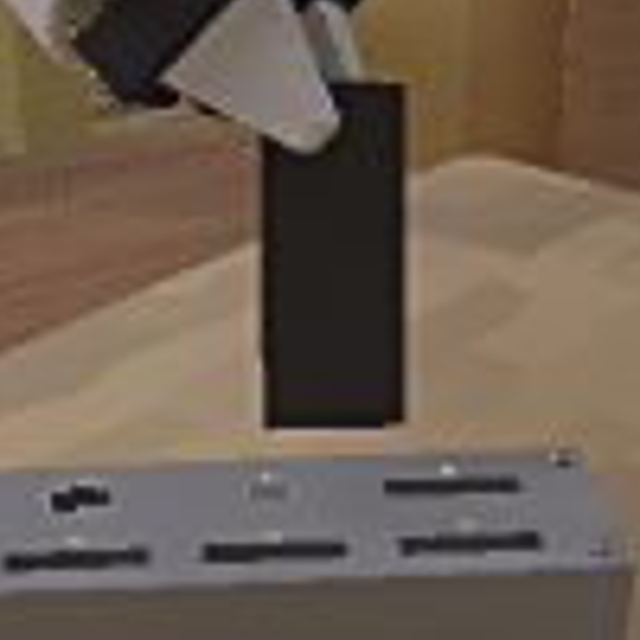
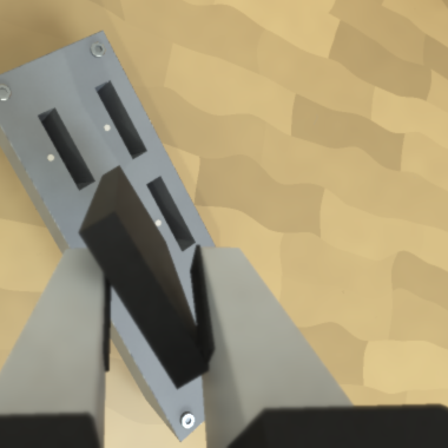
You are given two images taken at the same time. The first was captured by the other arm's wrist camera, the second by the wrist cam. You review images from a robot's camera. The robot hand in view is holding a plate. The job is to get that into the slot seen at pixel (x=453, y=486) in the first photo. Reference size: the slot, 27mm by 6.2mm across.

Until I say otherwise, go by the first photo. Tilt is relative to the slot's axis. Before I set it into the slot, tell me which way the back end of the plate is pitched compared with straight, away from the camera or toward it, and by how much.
Away from the camera by 21°

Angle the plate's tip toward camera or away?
away

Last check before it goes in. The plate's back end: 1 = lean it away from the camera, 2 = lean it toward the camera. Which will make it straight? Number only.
2

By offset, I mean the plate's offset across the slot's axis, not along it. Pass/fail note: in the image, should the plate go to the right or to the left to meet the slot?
To the right

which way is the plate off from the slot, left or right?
left

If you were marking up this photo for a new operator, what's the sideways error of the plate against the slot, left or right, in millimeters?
Left, 23.4 mm

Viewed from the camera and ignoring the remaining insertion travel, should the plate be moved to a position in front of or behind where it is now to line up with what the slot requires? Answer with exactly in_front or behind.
behind

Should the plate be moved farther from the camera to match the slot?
Yes

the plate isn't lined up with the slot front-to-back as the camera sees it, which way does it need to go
back, away from the camera

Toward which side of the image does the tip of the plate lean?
Right

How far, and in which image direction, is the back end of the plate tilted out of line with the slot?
2° to the left
